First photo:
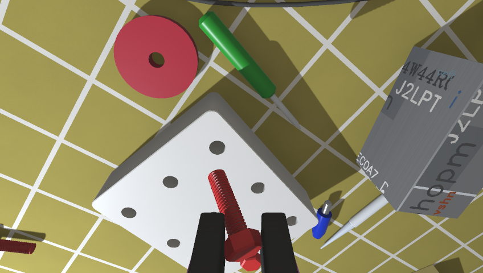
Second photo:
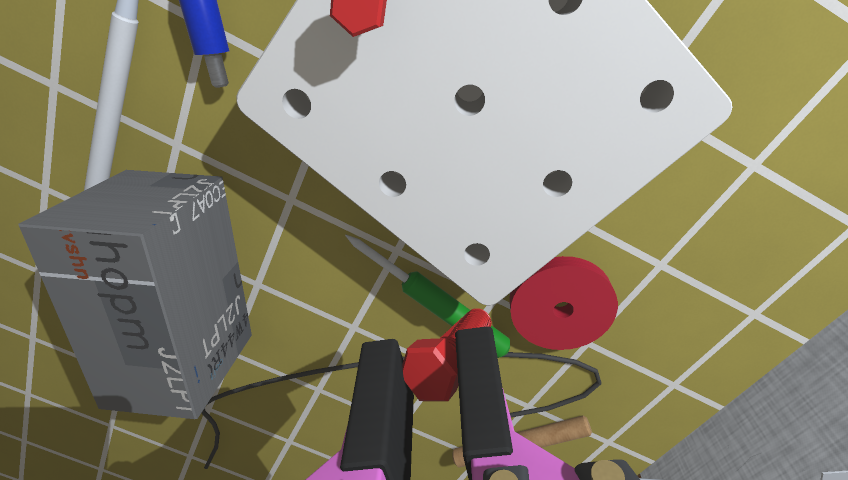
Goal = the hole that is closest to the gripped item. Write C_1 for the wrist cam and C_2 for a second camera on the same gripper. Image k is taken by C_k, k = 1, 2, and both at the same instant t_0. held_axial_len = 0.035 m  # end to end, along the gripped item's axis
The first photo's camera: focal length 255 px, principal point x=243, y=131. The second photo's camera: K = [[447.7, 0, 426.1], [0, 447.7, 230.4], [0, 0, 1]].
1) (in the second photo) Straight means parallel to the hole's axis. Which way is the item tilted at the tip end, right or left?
Right
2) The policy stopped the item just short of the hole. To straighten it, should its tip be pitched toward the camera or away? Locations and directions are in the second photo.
Its tip should be pitched toward the camera.
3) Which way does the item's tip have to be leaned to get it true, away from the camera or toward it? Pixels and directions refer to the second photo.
Toward
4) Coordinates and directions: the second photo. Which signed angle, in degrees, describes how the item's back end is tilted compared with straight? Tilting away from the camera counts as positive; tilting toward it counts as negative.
-17°
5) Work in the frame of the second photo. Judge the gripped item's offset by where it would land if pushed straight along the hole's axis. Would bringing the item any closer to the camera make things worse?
No
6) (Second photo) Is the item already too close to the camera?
No
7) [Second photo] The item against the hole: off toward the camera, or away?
away
